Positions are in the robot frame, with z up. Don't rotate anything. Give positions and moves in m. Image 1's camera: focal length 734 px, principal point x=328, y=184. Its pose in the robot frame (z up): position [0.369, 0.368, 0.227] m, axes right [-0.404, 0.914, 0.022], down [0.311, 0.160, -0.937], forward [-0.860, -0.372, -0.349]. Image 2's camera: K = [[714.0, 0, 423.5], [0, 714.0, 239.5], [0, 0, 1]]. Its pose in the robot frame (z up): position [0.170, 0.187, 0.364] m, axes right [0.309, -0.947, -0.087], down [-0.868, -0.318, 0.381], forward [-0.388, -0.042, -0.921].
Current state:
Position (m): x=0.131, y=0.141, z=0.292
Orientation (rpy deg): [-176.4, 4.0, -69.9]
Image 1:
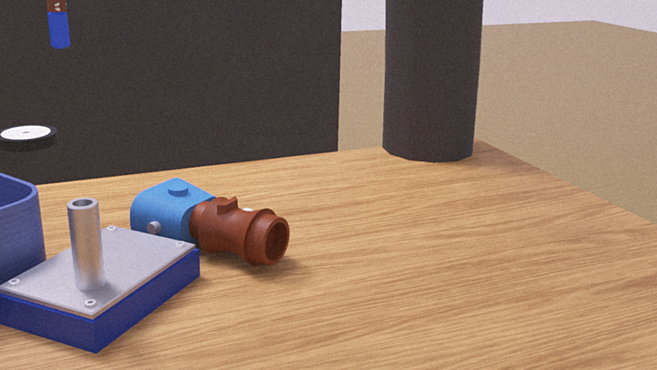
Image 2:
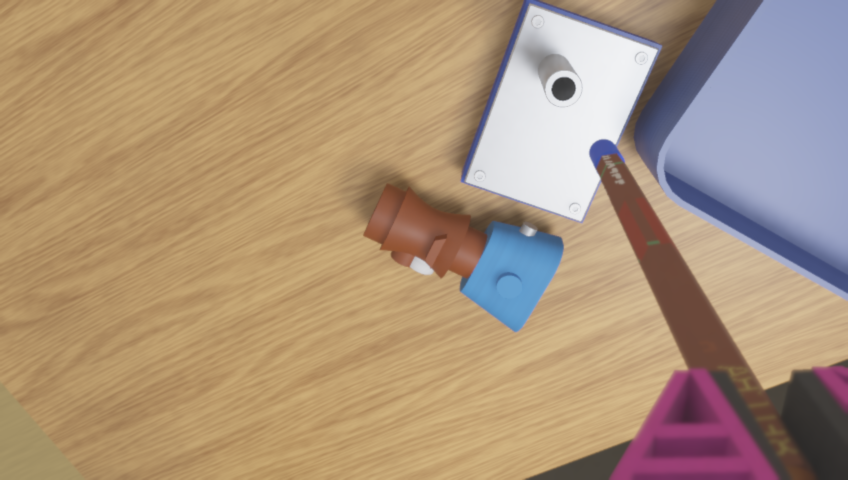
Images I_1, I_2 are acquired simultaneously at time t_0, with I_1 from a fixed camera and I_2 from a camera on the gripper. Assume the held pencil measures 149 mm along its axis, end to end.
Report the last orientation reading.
[-176.4, 4.0, -69.9]
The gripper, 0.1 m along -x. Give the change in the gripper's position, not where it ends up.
x=-0.100, y=0.000, z=0.000
